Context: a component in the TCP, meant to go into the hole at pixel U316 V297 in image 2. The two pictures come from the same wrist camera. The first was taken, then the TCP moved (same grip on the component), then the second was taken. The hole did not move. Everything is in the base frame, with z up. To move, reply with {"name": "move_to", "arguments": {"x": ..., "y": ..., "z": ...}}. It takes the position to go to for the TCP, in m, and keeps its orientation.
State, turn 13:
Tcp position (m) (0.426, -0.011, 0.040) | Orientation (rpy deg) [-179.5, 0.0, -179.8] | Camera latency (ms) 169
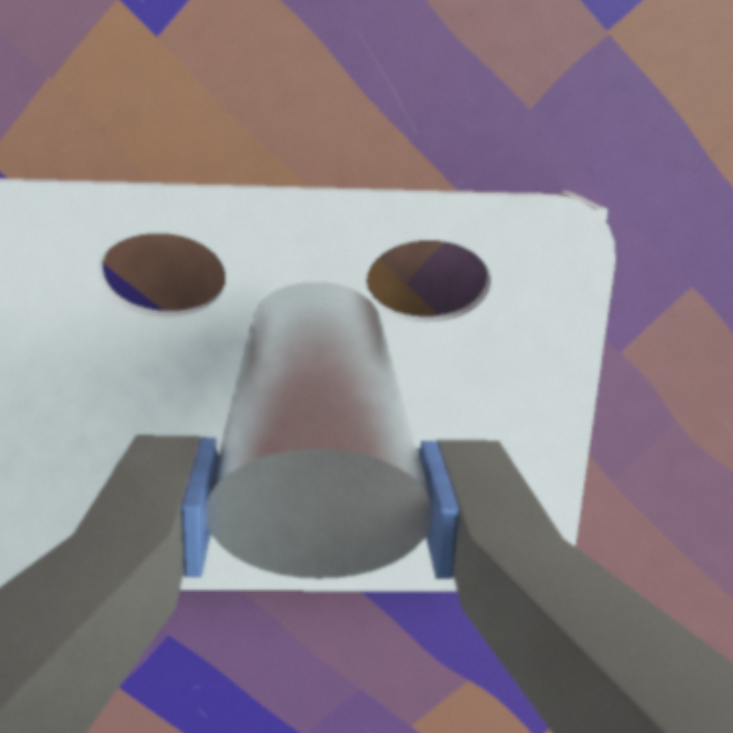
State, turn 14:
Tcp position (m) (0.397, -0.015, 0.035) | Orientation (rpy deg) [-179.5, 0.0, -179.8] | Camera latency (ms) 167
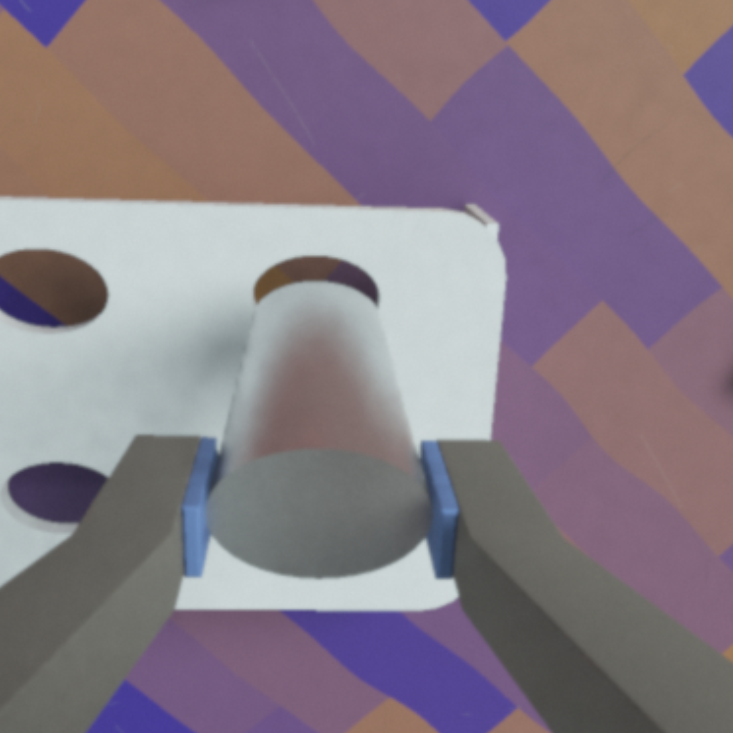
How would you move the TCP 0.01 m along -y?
{"name": "move_to", "arguments": {"x": 0.397, "y": -0.025, "z": 0.035}}
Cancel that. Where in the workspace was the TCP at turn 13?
(0.426, -0.011, 0.040)
